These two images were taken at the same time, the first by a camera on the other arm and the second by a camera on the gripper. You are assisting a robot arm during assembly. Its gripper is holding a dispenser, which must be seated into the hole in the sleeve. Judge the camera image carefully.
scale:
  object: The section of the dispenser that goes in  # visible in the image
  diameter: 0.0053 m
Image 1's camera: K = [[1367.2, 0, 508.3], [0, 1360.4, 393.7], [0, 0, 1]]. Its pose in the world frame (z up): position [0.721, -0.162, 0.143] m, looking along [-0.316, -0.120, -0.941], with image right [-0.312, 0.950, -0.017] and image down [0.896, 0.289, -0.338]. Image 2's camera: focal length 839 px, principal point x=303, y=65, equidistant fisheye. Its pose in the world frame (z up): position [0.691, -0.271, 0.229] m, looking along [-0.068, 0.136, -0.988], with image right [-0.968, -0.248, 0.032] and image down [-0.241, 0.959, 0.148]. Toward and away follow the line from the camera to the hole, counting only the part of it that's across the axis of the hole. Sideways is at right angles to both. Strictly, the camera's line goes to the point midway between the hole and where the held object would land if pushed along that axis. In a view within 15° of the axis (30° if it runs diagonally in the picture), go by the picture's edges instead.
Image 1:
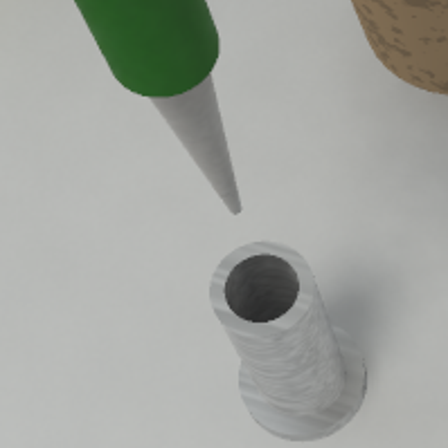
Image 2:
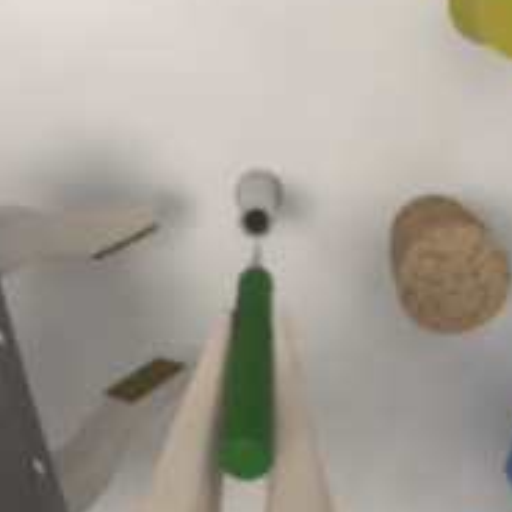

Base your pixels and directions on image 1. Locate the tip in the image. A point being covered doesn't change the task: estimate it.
x=235, y=208

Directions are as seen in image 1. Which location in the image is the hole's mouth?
x=261, y=288

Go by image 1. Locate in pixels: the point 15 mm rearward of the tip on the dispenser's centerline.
x=192, y=113

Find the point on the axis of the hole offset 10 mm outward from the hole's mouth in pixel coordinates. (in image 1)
x=240, y=241

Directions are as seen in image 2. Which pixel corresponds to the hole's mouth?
x=256, y=221

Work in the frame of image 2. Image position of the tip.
x=257, y=244

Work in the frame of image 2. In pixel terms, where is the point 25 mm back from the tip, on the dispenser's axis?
x=255, y=286

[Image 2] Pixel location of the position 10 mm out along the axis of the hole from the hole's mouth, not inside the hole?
x=256, y=235

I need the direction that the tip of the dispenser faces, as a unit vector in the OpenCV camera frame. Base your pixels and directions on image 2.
[-0.03, -0.14, 0.99]

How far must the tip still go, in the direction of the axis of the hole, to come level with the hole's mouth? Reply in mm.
15.1 mm

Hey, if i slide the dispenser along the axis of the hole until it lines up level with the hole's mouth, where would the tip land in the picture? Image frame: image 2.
x=258, y=223

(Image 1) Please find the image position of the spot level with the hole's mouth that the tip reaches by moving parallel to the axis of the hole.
x=268, y=283

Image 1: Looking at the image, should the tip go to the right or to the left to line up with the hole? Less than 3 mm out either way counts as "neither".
neither

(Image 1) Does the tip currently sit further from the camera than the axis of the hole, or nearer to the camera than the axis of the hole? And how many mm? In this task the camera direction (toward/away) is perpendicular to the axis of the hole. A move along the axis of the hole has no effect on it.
0.1 mm further

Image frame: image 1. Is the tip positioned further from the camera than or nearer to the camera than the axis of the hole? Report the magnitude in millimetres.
0.1 mm further

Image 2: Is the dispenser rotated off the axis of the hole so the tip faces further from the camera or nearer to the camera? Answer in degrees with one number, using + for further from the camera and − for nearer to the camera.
0
